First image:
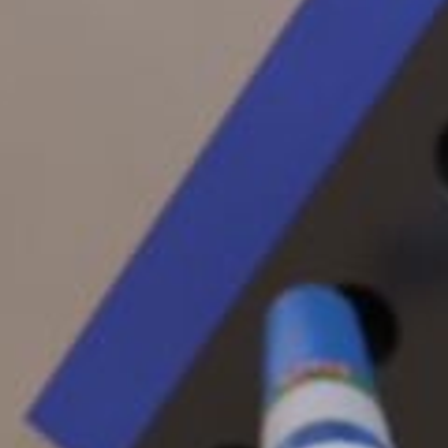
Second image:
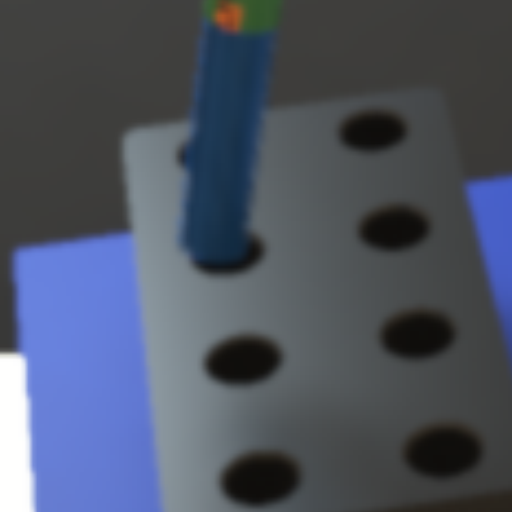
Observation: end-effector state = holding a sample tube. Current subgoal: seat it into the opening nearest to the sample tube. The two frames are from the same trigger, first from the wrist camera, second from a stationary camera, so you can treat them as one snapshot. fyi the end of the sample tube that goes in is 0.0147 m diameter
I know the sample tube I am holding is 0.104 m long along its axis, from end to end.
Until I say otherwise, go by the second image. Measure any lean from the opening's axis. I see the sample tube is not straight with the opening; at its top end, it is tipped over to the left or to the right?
It is tipped to the right.

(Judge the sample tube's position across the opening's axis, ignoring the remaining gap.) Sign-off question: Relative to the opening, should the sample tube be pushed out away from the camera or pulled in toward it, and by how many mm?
In toward the camera, 5.3 mm

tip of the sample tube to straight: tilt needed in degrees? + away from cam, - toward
+11.6°

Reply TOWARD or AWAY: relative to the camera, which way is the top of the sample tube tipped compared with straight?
AWAY

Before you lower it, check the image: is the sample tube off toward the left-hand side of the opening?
Yes

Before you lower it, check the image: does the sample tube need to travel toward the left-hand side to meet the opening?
No
